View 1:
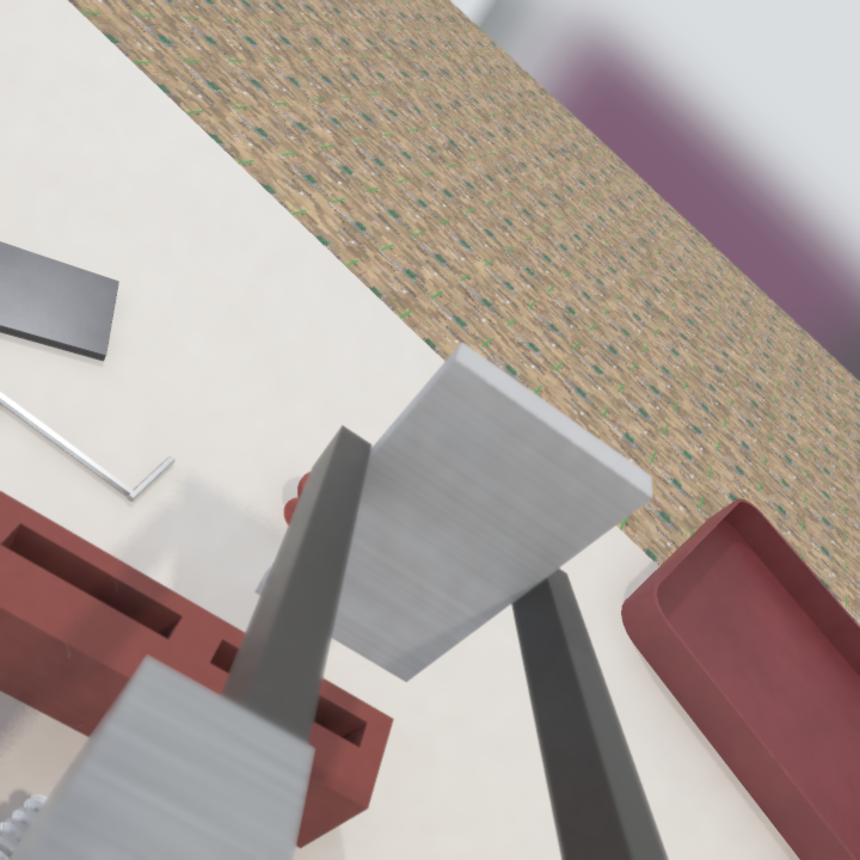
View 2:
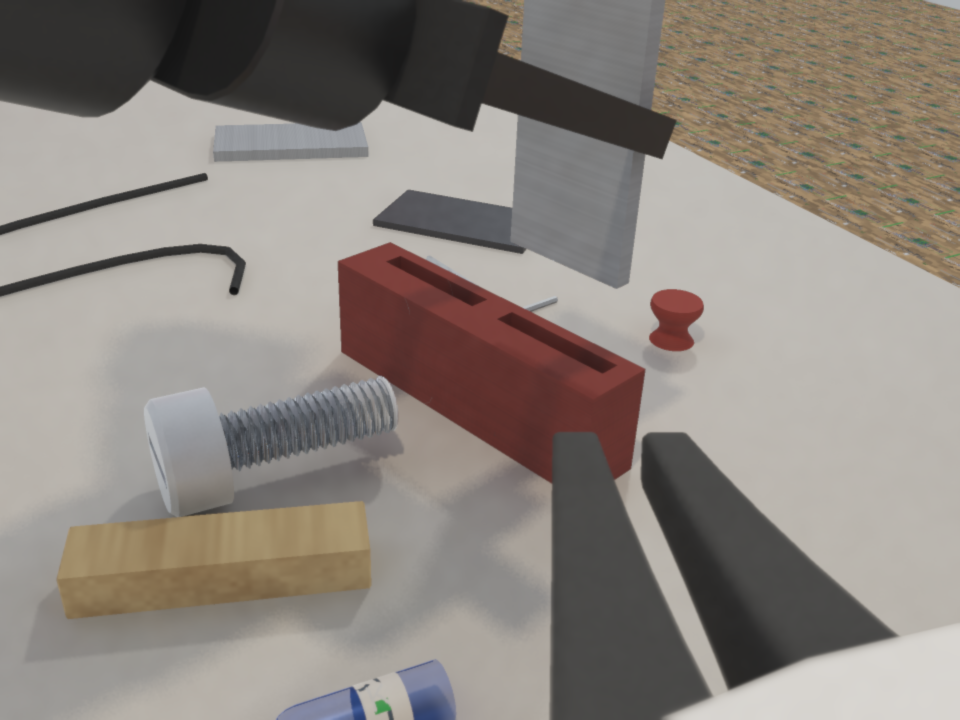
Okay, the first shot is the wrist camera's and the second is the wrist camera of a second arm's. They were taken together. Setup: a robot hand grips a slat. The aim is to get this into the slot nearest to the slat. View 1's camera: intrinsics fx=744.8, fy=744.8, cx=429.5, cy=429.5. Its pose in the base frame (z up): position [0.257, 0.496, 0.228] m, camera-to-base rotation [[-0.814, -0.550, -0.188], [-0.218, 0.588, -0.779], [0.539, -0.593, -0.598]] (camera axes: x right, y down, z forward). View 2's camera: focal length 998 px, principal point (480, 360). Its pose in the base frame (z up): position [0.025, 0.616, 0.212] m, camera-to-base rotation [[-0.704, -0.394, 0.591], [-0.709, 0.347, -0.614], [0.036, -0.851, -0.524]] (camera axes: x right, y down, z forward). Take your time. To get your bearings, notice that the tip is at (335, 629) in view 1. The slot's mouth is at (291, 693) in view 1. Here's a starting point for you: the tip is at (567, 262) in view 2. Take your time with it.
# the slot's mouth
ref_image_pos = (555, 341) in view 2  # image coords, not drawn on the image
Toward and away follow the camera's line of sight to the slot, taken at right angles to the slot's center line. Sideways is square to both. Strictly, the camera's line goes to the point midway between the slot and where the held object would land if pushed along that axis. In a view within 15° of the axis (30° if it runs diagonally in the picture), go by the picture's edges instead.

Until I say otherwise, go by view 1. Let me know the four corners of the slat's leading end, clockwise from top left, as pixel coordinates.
(264, 574), (411, 662), (405, 682), (254, 592)
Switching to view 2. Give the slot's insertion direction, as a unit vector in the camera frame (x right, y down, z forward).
[-0.04, 0.85, 0.52]
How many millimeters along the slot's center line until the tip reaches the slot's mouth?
27 mm
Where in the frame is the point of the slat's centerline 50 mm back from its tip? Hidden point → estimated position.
(581, 113)
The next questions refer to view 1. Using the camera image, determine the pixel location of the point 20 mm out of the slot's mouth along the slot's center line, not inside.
(324, 664)
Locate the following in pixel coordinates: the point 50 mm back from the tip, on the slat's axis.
(441, 530)
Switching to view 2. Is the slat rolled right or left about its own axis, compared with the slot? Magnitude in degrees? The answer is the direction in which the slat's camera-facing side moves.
Left, 0.1°
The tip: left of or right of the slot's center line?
Right
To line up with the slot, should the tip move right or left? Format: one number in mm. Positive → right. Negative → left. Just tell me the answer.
-2
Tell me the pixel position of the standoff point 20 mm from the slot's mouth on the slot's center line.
(559, 289)
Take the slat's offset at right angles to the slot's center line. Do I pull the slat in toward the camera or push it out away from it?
Pull it in toward the camera, 6 mm.
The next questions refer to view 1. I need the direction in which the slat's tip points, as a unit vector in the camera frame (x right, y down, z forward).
[-0.54, 0.59, 0.60]
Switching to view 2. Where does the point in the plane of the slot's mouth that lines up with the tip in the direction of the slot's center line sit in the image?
(561, 332)
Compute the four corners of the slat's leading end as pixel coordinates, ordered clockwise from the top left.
(510, 242), (522, 237), (629, 283), (616, 289)
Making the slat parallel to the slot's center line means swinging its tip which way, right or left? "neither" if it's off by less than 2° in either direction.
neither
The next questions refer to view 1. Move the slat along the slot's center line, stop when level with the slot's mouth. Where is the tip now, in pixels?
(291, 670)
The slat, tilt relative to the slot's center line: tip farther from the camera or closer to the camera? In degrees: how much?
0.0°
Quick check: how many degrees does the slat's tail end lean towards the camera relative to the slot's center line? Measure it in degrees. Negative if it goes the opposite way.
0.0
